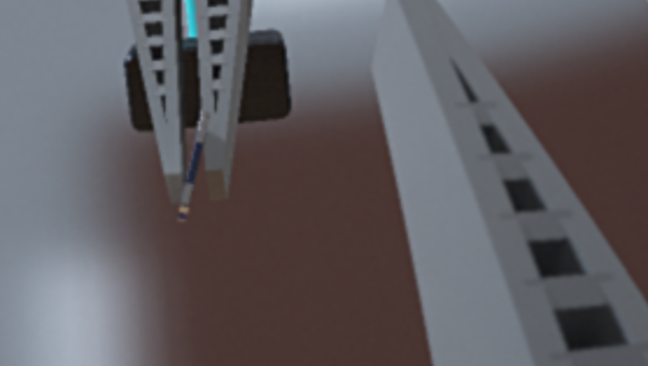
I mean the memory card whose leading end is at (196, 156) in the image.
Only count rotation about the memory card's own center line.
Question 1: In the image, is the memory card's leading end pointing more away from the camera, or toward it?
toward

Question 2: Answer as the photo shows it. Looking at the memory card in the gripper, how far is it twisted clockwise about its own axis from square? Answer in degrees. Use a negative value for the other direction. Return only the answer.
17

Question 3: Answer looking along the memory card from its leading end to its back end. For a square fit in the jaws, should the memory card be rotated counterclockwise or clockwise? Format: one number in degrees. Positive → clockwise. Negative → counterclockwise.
-17

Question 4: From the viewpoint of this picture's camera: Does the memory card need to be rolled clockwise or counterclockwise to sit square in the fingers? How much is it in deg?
counterclockwise, 17 deg

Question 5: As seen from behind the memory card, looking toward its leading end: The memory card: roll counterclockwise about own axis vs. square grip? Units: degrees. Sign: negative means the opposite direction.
17
